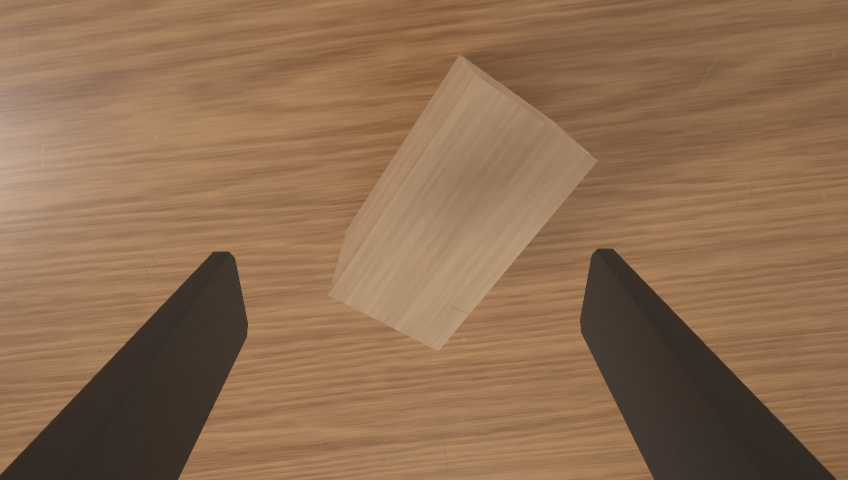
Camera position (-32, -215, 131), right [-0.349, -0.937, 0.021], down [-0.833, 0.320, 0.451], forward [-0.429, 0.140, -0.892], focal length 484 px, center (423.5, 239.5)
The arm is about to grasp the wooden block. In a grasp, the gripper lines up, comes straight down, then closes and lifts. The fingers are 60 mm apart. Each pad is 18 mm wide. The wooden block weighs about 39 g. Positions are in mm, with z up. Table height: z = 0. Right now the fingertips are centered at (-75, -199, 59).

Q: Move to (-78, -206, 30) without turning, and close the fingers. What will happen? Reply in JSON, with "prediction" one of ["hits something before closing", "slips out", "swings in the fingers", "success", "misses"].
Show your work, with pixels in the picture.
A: Open fingertips: (315, 223) and (576, 221)
Their height above the table: 30 mm
Way in: clear.
The fingers overlap it by 6 mm from their tips.
Width at the pads: 46 mm
Once gripped, the pads press on it head-on.
Weight: about 39 g
Center of mass: (449, 201), 0 mm horizontally from the middle of where it's gripped
The pads can hold that.
Answer: {"prediction": "success"}
